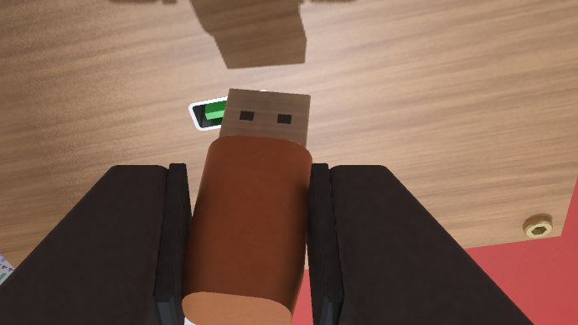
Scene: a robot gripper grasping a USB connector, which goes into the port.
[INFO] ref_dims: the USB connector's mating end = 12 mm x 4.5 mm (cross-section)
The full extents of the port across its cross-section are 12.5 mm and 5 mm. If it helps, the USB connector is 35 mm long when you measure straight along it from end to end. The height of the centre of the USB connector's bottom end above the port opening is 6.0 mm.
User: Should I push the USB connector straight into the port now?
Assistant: Not yet. Tilt the USB connector's back end 8 degrees right, pivoting on its tip. Twist it 13 degrees counterclockwise, as seen from its back end. Move the USB connector 5.8 mm left and 6.9 mm farther from the camera. Then push it straight in.
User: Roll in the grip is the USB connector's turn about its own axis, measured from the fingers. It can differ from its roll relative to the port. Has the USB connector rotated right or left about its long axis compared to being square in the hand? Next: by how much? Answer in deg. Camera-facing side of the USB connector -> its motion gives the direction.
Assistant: 0 degrees
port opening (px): (232, 110)
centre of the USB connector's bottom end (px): (269, 102)
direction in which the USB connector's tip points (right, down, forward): [0.13, -0.77, 0.62]
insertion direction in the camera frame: [0.00, -0.76, 0.65]
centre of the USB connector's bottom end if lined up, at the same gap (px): (231, 136)
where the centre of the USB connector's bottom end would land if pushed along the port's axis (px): (268, 76)
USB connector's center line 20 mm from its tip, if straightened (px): (273, 205)
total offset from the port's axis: 9.0 mm
